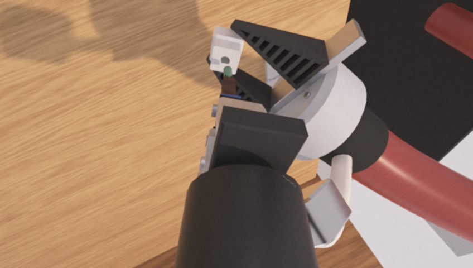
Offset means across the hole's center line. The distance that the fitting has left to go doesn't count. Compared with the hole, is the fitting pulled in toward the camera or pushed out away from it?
Pushed out
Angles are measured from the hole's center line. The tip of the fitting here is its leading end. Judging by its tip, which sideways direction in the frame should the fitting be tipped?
Right
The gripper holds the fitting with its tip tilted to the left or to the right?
The tip is tilted to the left.
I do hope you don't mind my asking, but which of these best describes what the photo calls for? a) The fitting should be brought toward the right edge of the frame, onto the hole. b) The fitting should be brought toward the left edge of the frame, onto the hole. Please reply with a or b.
b
